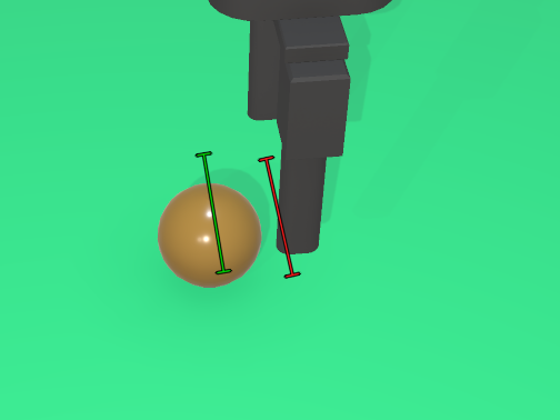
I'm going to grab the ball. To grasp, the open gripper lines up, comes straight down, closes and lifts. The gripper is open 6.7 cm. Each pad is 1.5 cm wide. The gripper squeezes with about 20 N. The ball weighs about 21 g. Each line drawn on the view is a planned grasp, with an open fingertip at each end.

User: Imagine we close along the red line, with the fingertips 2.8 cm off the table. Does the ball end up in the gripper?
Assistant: No
